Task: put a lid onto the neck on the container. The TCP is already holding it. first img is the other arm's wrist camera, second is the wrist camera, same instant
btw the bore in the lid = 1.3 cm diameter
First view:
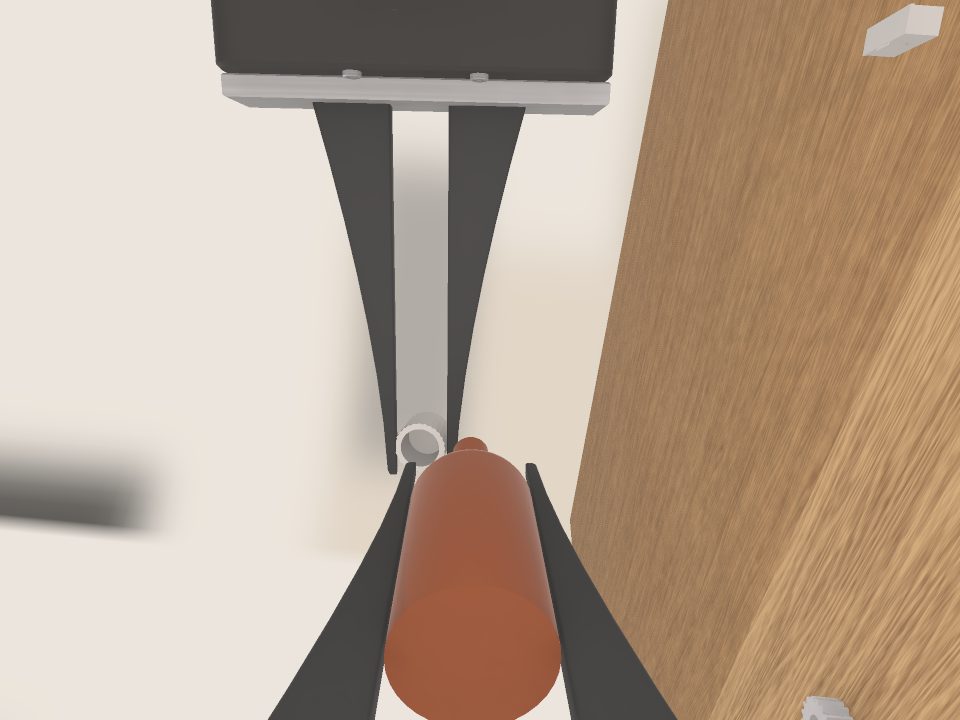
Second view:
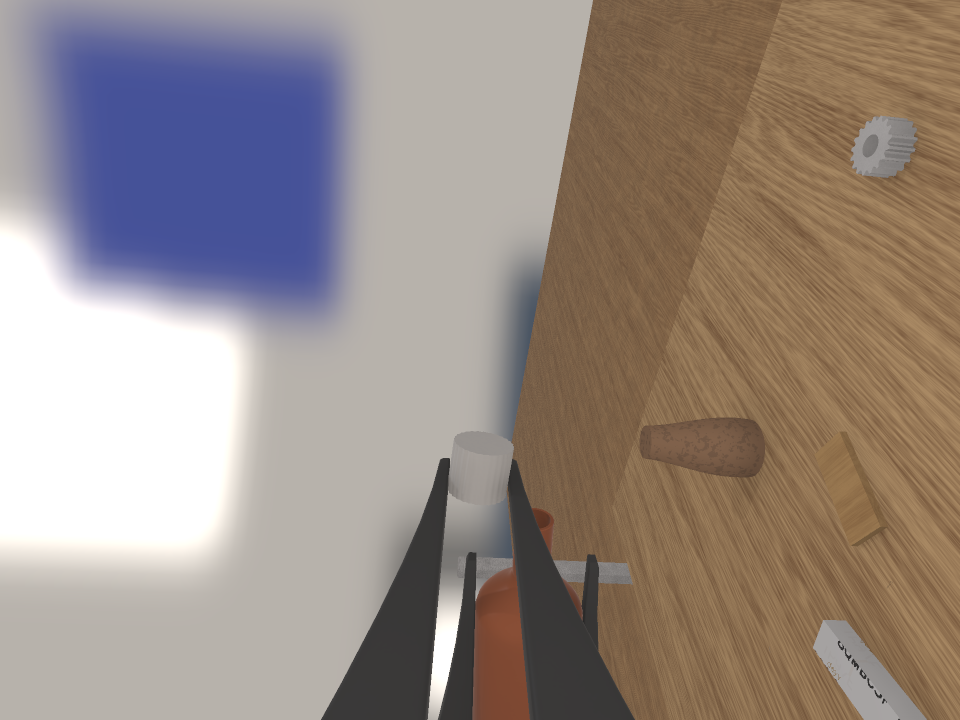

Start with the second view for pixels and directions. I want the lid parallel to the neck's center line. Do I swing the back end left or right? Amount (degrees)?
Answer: 7 degrees left
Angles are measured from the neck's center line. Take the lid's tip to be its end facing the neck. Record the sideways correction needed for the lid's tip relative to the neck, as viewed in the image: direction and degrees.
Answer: Right, 7°
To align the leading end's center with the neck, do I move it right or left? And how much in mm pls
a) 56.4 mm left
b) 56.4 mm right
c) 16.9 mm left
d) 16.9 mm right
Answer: d
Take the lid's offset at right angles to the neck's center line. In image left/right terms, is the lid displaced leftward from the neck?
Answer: Yes
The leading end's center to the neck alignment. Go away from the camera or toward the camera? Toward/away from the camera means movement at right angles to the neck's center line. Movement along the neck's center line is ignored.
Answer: Toward
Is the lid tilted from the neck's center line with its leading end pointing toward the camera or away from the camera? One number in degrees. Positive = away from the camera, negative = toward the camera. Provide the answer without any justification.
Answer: -7
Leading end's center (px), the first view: (419, 447)
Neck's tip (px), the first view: (470, 452)
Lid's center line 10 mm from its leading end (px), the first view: (425, 438)
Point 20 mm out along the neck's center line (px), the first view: (470, 427)
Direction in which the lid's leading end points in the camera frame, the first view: [-0.10, 0.19, -0.98]
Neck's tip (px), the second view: (534, 518)
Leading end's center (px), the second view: (476, 490)
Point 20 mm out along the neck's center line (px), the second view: (538, 457)
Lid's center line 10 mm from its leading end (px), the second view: (481, 458)
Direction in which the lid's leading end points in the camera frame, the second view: [-0.14, 0.96, 0.25]
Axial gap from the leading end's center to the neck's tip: 7.7 mm
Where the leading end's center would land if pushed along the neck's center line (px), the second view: (475, 513)
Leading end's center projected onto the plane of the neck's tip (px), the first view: (418, 458)
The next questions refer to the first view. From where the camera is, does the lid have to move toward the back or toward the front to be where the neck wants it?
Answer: front
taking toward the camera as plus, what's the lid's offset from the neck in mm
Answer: -3.4 mm
